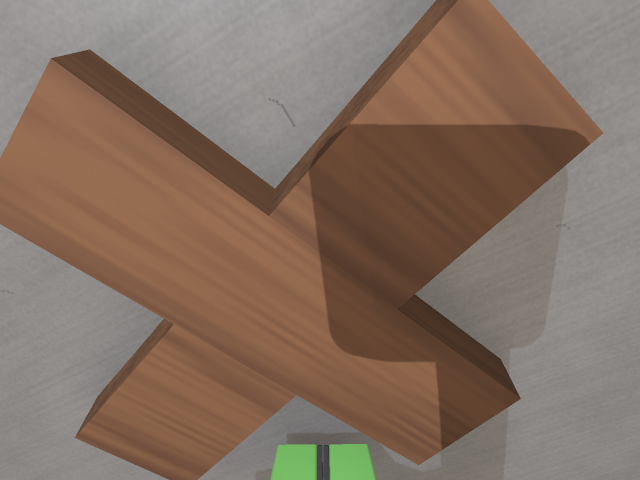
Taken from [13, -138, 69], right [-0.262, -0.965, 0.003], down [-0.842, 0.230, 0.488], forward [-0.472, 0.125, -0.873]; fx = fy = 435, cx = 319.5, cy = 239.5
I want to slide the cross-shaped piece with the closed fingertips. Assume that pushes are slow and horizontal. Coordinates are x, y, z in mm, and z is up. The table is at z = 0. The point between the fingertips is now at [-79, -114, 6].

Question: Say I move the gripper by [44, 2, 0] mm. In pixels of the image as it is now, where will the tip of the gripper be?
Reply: [251, 323]

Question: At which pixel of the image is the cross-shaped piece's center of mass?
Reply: [286, 298]

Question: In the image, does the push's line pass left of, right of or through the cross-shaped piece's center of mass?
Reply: Left of it

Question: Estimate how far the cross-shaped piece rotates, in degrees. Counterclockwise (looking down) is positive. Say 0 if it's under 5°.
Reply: -9
